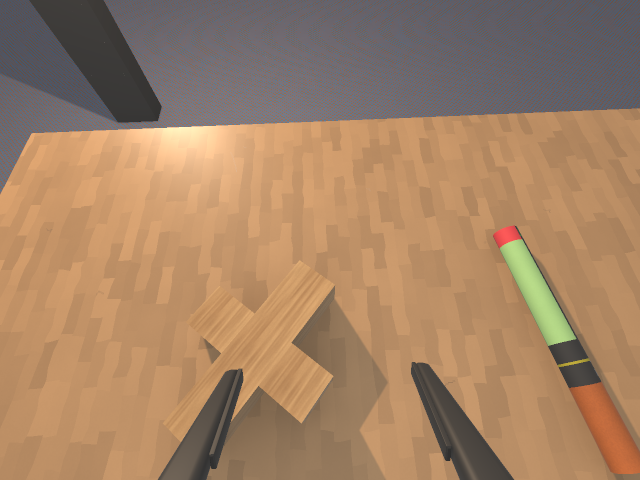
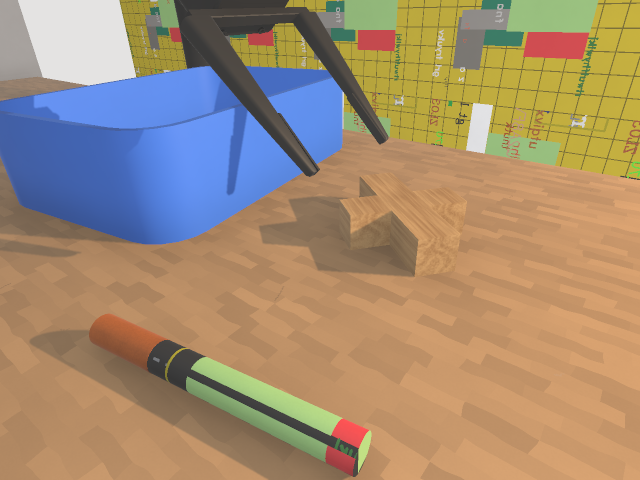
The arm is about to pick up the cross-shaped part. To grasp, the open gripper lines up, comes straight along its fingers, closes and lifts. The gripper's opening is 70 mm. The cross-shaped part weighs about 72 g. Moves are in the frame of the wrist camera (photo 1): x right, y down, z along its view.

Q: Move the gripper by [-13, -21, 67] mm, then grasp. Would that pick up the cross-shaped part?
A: No

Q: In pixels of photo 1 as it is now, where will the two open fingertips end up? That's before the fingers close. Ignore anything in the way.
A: [247, 295] and [360, 291]

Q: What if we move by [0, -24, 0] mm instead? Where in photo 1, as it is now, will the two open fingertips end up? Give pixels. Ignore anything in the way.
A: [243, 315] and [410, 308]

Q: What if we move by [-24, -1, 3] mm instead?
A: [189, 369] and [353, 363]

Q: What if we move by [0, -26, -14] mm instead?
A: [234, 318] and [421, 311]

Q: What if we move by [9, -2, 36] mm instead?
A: [275, 342] and [408, 337]
